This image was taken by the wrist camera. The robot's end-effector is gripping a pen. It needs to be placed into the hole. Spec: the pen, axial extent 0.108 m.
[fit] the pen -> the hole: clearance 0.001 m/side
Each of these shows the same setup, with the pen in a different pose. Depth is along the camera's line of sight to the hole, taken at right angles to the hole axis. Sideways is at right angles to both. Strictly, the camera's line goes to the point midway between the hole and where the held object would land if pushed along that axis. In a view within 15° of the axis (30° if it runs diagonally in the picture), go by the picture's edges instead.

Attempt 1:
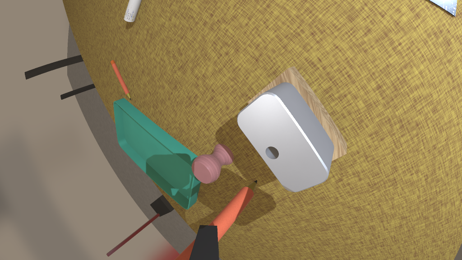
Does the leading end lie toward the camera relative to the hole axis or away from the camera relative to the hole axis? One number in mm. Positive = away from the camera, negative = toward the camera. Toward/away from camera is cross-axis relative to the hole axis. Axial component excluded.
7.9
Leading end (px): (256, 180)
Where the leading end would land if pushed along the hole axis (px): (270, 161)

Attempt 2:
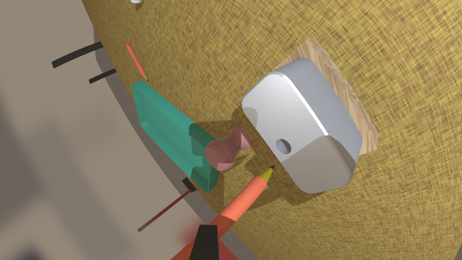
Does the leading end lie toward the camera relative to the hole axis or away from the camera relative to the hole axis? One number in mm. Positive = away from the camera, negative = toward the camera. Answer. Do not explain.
6.9
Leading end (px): (274, 165)
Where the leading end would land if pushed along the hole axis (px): (282, 155)

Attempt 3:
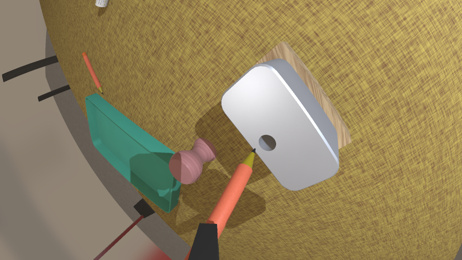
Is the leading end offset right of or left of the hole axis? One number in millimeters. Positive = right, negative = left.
-4.4
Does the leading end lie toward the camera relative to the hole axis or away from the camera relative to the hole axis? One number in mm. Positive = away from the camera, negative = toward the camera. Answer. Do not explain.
5.6
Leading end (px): (255, 148)
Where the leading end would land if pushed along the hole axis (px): (257, 145)
